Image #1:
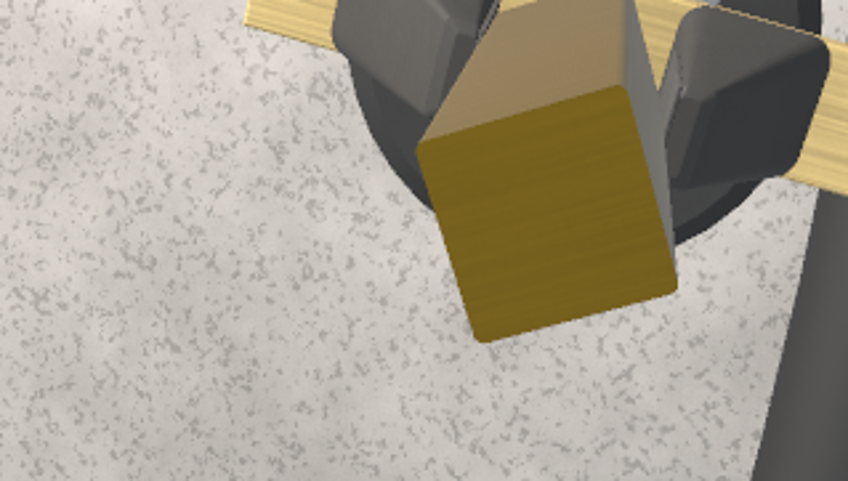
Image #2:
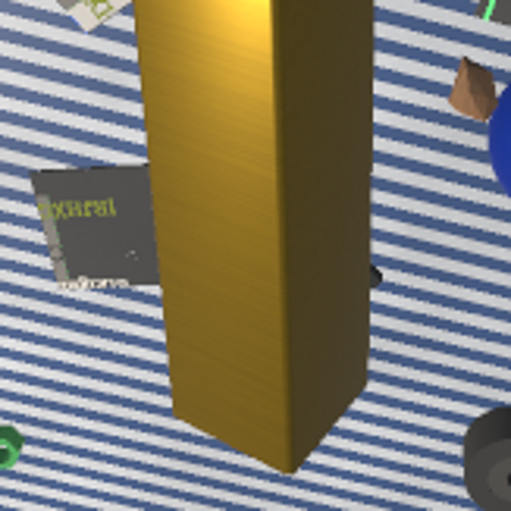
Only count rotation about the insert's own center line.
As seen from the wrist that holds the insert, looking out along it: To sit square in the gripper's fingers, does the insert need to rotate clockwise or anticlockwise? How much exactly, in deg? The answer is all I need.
31.6 degrees anticlockwise

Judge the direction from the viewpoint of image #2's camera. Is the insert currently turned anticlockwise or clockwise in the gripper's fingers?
clockwise

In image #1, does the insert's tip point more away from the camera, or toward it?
toward

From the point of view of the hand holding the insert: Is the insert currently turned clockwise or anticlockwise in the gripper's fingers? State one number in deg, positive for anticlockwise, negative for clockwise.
-31.6

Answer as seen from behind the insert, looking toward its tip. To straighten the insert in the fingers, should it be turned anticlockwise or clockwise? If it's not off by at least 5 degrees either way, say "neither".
anticlockwise
